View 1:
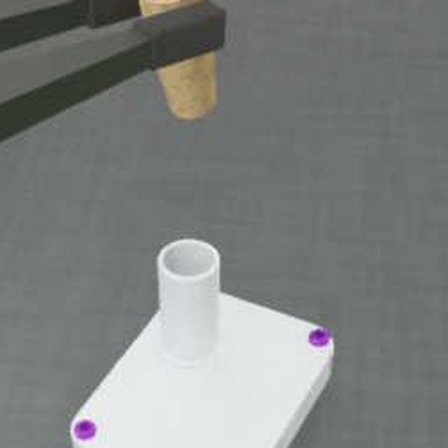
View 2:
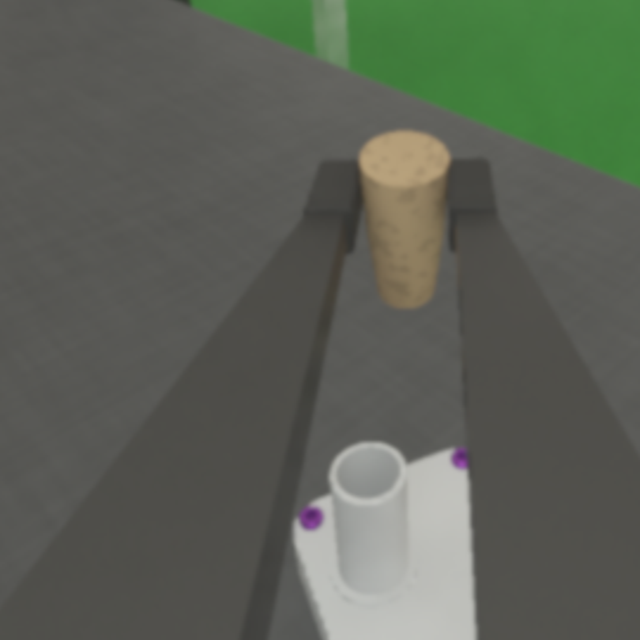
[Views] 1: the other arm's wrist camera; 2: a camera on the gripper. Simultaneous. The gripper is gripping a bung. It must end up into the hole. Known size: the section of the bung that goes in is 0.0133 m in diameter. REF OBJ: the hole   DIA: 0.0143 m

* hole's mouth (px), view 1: (188, 259)
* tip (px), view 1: (193, 102)
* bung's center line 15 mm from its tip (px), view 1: (182, 45)
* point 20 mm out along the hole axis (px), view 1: (187, 198)
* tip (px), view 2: (406, 286)
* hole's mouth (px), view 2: (368, 471)
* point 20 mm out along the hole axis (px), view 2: (364, 404)
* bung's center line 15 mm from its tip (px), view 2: (405, 226)
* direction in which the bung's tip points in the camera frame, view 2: [-0.03, 0.78, 0.63]
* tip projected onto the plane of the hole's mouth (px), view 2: (411, 490)
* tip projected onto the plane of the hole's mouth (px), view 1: (194, 285)
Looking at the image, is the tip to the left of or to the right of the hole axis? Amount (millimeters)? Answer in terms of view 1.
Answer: 2 mm right
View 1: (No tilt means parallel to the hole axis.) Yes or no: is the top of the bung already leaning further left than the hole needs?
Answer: yes
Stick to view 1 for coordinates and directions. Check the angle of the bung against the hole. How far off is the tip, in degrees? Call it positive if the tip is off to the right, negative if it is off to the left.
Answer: +8°
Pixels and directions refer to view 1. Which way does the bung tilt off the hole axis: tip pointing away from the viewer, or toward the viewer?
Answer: away
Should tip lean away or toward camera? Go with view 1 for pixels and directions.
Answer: toward
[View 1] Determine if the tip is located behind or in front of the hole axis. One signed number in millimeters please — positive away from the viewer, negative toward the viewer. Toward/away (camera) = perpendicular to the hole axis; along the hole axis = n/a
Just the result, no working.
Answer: -11
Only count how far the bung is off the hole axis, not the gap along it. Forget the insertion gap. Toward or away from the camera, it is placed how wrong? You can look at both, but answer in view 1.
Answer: Too much toward the camera
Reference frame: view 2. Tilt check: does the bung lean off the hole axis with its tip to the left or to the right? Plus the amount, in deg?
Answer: 0°
